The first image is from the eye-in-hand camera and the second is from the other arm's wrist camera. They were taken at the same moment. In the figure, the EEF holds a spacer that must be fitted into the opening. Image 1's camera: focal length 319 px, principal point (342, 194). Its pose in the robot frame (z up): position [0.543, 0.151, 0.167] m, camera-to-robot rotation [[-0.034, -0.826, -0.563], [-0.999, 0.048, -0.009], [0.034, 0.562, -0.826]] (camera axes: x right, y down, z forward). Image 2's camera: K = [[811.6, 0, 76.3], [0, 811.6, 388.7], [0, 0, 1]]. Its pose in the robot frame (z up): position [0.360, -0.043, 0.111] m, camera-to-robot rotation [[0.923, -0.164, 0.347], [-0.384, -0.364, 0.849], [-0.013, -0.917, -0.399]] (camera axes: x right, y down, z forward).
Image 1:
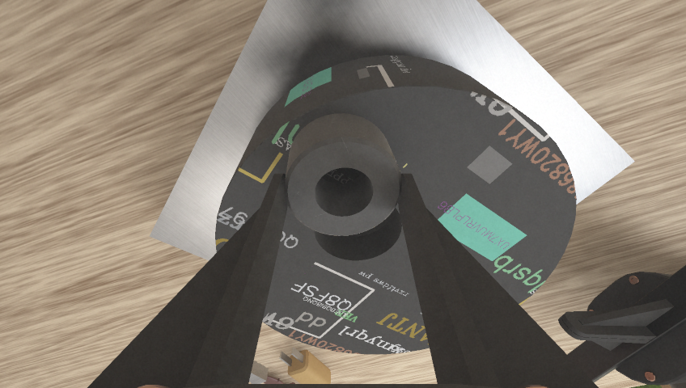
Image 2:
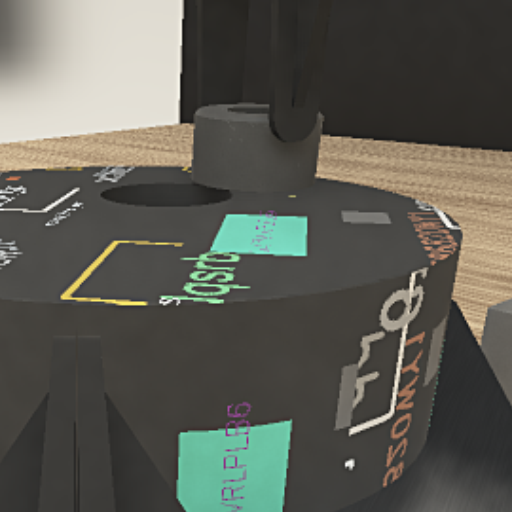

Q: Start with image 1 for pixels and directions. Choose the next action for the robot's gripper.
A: Swing the spacer's back end 2° left, pivoting on its leading end. Shift the spacer 4.2 mm right and 30.2 mm away from the camera. Then push it straight in.
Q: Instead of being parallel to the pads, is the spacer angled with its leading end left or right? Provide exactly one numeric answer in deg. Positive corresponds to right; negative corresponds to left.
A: -4
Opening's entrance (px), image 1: (358, 229)
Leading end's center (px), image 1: (340, 162)
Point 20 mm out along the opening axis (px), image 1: (362, 268)
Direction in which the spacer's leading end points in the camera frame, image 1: [-0.07, -0.56, 0.83]
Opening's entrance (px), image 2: (166, 194)
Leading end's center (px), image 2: (252, 179)
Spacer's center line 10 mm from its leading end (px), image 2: (255, 142)
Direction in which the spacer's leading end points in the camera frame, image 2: [0.00, 0.90, 0.43]
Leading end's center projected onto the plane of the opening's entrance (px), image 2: (251, 182)
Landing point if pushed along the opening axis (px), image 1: (340, 161)
